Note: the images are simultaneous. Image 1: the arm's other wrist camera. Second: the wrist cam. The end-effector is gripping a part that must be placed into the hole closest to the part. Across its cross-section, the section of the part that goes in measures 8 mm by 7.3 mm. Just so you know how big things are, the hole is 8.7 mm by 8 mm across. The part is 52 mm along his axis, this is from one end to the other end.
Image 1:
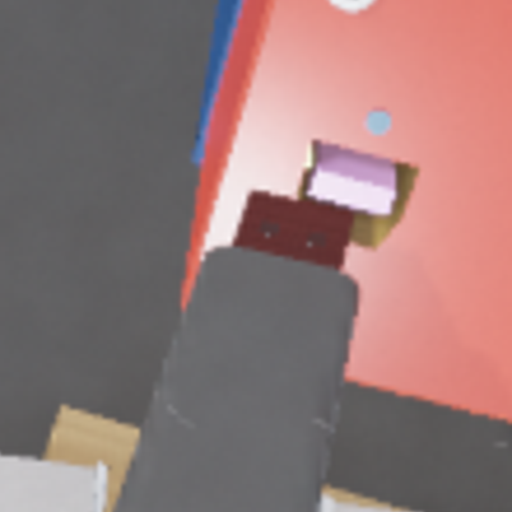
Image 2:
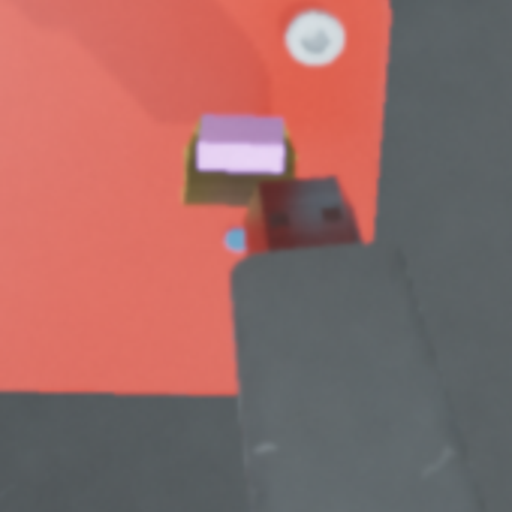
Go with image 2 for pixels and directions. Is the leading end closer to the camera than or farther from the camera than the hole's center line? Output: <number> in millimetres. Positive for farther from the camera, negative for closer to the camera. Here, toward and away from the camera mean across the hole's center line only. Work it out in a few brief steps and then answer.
Image 2: leading end at [299, 221], hole at [240, 162]
Image 1: leading end at [293, 240], hole at [352, 197]
Let g be the gap along the axis, d the offset away from image 2's camera, and s the offset to the right in image 2
s ≈ 4.5 mm
In image 2 it looks 3.9 mm out along the axis: 0.49 g + 0.87 d - 0.04 s = 3.9
In image 1 it looks 3.2 mm out along the axis: 0.45 g - 0.86 d - 0.25 s = 3.2
Solving: g = 8.9 mm, d = -0.3 mm
Answer: -0.3

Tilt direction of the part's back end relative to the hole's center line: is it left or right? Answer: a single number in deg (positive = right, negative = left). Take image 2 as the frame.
+6

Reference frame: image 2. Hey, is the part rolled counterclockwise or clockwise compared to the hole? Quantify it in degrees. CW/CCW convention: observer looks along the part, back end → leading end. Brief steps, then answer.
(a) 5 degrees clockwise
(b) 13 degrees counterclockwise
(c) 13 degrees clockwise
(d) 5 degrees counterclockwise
Across its leading end, its midline runs from [243, 226] to [354, 216]
Matched to the hole, that would run from [243, 222] to [354, 220]
So it's rolled about 5° counterclockwise
Answer: d

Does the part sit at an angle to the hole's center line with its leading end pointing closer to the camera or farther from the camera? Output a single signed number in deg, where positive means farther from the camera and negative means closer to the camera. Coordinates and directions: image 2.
+2

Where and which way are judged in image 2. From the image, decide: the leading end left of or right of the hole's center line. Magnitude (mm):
right, 4.5 mm

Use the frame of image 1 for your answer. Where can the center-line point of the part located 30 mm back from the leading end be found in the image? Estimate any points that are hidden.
[232, 467]

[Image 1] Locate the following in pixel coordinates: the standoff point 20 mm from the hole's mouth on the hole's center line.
[352, 326]

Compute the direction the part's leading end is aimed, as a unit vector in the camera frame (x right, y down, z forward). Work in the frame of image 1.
[0.15, -0.54, 0.83]

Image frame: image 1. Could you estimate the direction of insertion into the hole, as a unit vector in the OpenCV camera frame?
[0.05, -0.55, 0.84]

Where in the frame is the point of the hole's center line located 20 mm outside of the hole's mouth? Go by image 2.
[230, 314]

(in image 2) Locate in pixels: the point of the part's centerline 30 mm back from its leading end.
[358, 506]

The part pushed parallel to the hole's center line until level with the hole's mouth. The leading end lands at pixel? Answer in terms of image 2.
[298, 160]

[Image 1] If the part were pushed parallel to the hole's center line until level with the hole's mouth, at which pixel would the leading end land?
[296, 187]
